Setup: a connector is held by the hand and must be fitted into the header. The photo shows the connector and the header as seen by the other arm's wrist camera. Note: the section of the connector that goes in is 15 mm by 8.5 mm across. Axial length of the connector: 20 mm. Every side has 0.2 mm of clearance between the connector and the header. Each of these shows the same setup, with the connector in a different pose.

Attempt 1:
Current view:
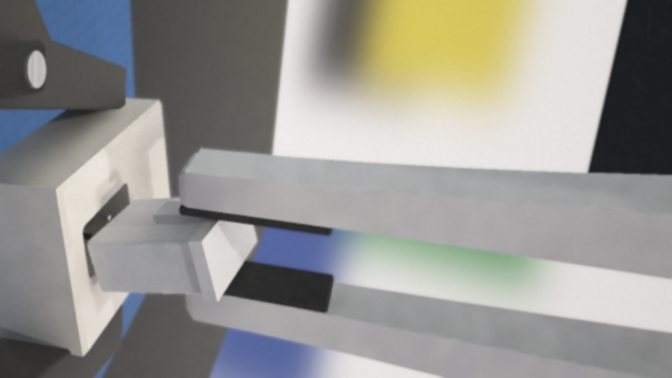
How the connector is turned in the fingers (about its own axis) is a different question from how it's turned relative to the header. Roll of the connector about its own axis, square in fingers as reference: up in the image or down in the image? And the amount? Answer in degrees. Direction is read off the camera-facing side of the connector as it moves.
4 degrees up

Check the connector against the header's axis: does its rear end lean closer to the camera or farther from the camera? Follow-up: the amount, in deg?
10 degrees closer

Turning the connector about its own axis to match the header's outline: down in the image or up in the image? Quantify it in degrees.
2 degrees down

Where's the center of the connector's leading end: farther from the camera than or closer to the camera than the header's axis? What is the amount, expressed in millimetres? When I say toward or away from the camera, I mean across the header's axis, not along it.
1 mm farther

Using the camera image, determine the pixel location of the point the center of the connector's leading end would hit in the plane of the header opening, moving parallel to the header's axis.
[108, 242]

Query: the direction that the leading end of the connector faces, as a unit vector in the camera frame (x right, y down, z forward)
[-0.89, 0.11, 0.45]

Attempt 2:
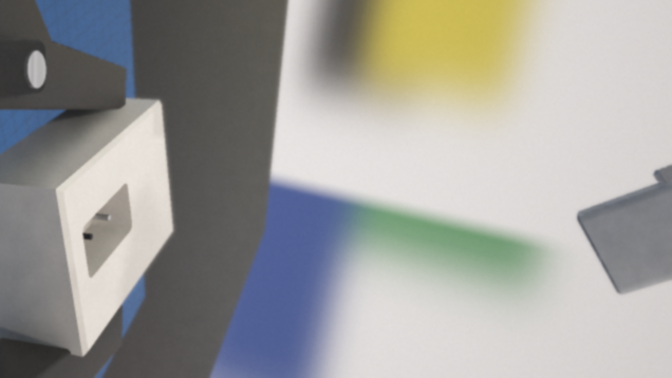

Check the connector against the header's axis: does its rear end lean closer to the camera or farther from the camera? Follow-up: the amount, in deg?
15 degrees closer

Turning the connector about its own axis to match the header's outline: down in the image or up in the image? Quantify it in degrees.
29 degrees down

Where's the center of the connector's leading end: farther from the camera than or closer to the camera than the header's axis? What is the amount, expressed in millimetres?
9 mm closer

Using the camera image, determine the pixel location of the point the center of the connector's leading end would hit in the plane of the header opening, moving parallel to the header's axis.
[86, 194]

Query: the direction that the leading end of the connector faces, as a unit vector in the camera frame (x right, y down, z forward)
[-0.79, 0.44, 0.43]

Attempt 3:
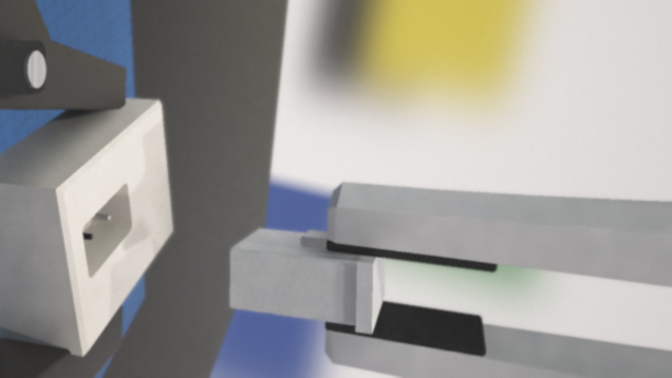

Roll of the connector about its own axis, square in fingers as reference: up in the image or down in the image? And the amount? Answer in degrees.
19 degrees up

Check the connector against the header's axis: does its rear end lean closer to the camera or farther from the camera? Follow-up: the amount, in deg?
3 degrees closer

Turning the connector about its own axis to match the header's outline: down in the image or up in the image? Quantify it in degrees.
19 degrees down

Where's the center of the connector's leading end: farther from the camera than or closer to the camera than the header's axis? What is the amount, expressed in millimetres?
3 mm farther

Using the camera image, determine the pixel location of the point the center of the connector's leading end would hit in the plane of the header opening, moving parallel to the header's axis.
[114, 247]

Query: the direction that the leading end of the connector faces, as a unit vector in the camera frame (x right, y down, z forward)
[-0.93, -0.02, 0.37]

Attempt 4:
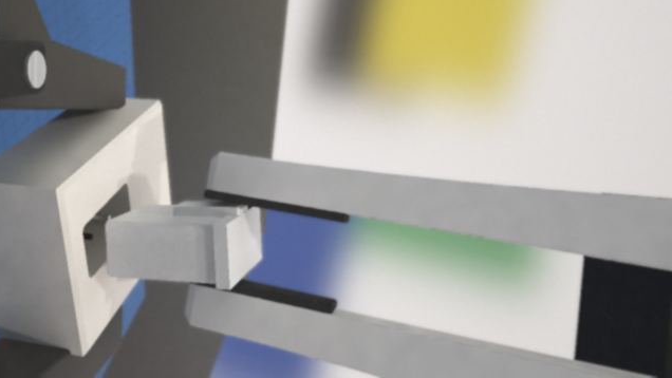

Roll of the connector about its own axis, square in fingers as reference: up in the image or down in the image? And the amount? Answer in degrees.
13 degrees down

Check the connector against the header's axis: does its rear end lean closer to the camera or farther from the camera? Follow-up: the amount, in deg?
3 degrees closer

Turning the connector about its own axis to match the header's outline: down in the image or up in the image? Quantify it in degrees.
18 degrees down

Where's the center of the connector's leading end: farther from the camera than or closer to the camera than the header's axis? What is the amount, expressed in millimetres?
2 mm farther

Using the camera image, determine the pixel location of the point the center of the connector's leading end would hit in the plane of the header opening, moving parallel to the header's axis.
[114, 236]

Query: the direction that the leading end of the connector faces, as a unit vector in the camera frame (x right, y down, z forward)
[-0.93, 0.04, 0.36]

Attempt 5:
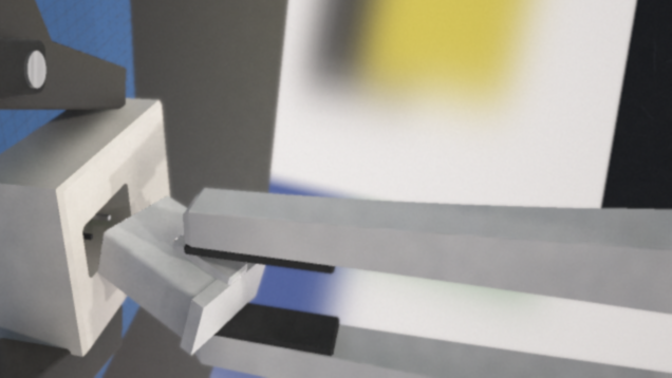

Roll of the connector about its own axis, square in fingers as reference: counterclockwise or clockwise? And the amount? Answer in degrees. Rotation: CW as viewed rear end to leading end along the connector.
3 degrees clockwise

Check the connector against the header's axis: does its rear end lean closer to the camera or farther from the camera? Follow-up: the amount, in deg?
6 degrees closer

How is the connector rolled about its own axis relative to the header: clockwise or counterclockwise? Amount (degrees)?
0 degrees

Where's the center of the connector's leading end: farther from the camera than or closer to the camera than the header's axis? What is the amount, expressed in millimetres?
2 mm farther

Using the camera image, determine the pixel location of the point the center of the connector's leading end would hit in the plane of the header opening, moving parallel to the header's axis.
[114, 230]

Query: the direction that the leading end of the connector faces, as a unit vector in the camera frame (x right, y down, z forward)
[-0.77, -0.42, 0.47]

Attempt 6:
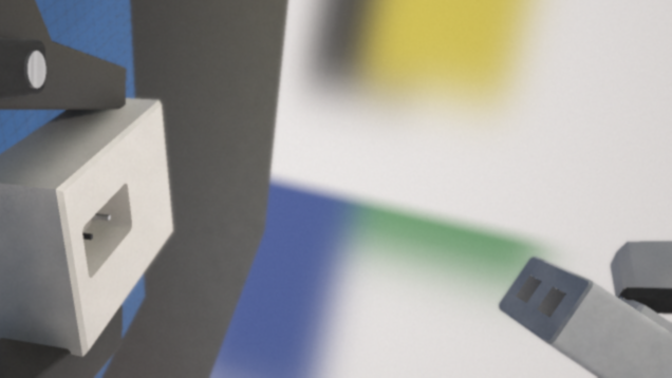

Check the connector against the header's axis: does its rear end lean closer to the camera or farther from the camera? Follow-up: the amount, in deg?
20 degrees farther

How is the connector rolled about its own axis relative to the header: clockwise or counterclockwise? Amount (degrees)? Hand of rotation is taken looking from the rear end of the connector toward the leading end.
27 degrees clockwise

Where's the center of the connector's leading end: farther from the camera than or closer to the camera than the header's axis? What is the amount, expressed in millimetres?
4 mm closer

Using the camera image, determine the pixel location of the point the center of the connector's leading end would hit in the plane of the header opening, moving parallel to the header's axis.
[97, 236]

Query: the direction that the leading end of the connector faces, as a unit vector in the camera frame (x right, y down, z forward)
[-0.83, -0.56, 0.08]

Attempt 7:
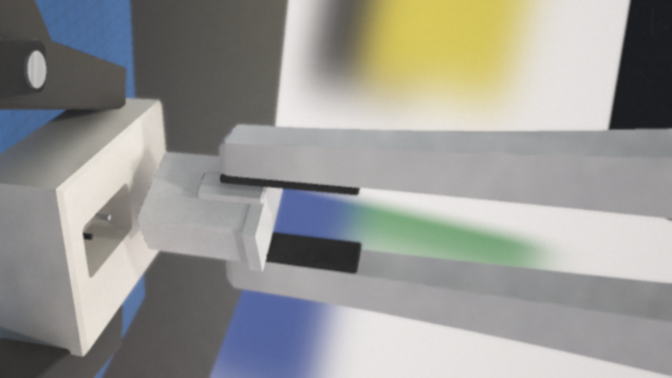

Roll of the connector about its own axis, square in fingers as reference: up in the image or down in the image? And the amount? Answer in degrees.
22 degrees down

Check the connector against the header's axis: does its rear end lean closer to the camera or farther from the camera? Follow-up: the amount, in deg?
0 degrees

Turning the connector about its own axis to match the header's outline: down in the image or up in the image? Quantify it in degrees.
22 degrees up

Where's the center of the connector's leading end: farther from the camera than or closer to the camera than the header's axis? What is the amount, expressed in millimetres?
8 mm farther

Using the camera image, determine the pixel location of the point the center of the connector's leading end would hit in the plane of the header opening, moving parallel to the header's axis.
[134, 197]

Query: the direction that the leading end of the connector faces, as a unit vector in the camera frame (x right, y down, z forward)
[-0.94, -0.05, 0.33]

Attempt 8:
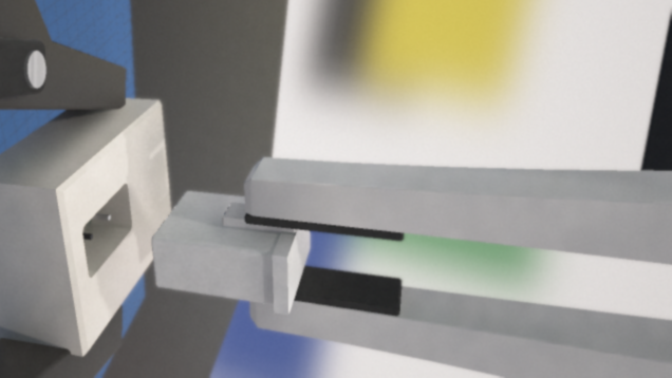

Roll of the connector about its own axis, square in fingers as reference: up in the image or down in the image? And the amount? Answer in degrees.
0 degrees

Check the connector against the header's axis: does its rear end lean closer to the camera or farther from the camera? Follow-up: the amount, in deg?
0 degrees

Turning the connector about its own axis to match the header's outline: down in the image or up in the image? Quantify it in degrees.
0 degrees

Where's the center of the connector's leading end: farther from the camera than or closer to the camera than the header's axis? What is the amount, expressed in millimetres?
0 mm

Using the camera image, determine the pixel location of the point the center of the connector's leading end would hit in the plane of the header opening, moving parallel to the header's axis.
[109, 228]

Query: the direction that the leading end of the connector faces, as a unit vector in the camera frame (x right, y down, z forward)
[-0.94, -0.05, 0.33]
